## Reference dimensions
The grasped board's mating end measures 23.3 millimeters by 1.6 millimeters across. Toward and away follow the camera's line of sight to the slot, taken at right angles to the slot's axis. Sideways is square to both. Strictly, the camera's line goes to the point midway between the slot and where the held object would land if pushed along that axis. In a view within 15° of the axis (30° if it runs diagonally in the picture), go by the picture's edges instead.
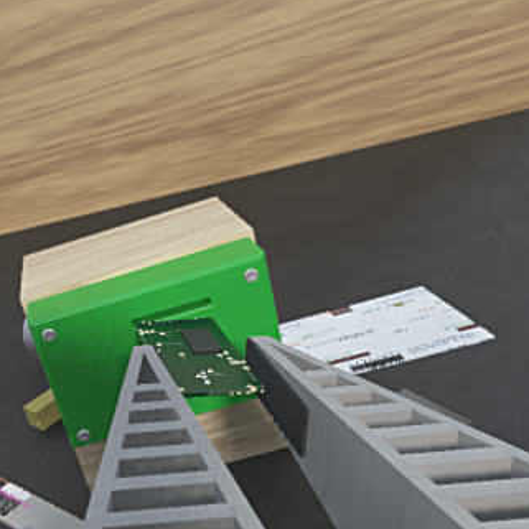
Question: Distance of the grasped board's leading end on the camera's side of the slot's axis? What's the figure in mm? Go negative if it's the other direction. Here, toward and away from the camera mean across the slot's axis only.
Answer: -2.0

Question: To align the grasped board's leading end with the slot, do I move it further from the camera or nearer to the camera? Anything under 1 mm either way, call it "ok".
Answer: Nearer

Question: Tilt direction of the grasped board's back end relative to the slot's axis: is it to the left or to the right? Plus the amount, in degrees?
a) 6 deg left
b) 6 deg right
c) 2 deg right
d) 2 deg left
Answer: c

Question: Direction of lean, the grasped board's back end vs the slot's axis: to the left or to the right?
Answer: Right

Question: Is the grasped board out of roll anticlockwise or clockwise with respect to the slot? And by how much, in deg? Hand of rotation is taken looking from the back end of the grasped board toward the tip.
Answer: 14 deg clockwise
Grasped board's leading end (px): [173, 322]
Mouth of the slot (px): [172, 313]
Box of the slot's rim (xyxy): [132, 298, 211, 327]
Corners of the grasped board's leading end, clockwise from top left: [135, 322], [211, 316], [211, 321], [135, 327]
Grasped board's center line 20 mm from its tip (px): [190, 350]
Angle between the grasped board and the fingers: 0 deg
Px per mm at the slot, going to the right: 3.3
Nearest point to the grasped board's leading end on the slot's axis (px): [173, 315]
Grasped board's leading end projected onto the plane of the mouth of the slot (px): [172, 319]
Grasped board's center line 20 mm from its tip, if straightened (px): [187, 351]
